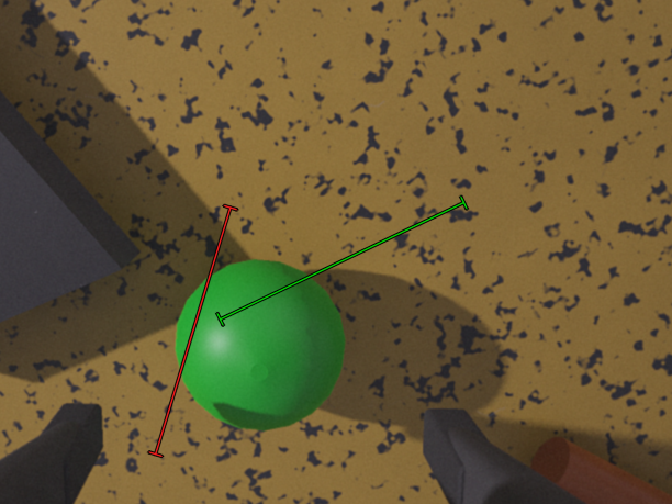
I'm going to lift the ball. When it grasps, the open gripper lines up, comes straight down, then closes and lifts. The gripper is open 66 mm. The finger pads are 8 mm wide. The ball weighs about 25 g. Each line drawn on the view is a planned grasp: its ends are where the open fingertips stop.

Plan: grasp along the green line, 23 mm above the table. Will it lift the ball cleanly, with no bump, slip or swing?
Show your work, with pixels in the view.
Open fingertips: [220, 319] and [463, 202]
Way in: a finger hits the ball at [220, 357].
Answer: No.
